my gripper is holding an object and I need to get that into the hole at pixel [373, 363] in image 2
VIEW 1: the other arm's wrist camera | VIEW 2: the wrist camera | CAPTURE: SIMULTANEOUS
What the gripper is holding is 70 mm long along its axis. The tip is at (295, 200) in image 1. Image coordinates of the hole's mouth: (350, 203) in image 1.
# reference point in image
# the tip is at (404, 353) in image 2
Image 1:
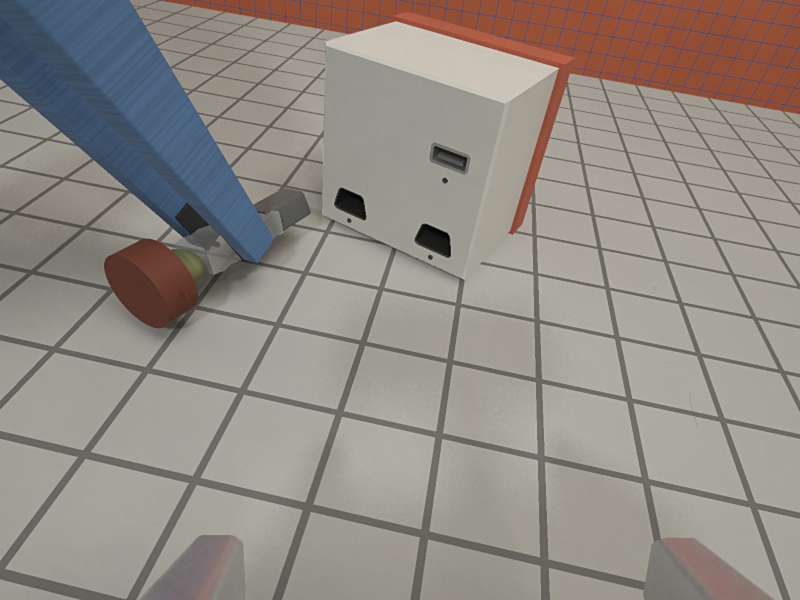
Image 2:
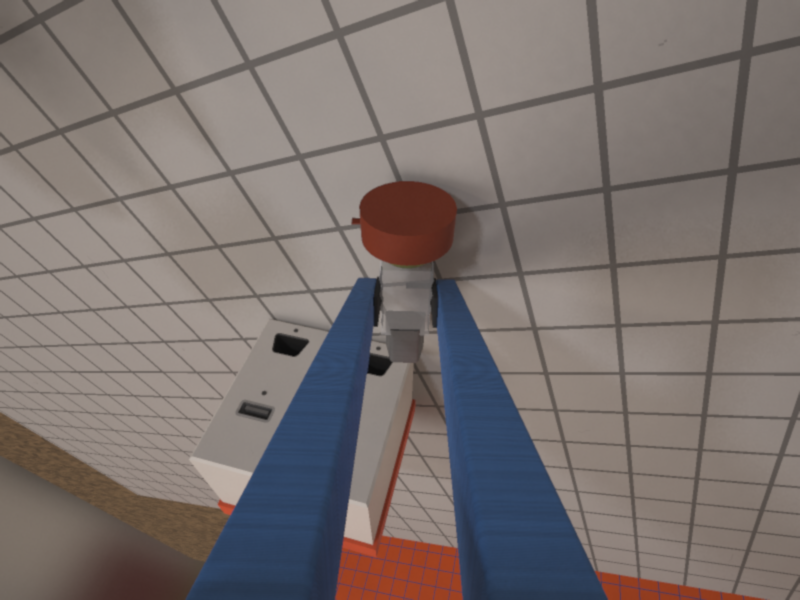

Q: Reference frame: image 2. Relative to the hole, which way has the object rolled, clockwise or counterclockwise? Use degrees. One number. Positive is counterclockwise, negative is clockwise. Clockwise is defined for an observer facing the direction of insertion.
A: 13
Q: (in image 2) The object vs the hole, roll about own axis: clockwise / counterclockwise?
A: counterclockwise
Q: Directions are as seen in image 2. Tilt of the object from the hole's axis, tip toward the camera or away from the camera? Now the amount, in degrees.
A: 0 degrees
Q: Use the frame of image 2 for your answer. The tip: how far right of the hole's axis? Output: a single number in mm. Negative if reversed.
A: 12.8
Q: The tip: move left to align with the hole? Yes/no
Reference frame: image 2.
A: yes
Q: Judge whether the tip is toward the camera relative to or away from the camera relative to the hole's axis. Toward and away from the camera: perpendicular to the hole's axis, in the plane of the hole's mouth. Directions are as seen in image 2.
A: toward
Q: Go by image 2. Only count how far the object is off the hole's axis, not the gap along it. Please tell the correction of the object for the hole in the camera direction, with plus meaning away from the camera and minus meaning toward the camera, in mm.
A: +6.6 mm
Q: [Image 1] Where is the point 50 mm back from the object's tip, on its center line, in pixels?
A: (190, 260)
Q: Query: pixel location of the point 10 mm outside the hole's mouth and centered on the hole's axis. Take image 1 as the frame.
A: (335, 213)
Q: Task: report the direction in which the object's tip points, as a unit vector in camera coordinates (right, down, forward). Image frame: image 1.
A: [0.52, -0.51, 0.68]
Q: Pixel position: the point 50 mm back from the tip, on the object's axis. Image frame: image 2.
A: (406, 259)
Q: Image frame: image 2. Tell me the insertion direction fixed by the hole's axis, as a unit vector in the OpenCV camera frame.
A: [-0.01, 0.66, 0.75]
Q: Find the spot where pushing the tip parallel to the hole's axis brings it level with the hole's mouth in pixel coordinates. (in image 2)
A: (404, 376)
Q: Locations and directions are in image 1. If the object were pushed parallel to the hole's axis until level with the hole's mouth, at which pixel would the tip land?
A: (322, 184)
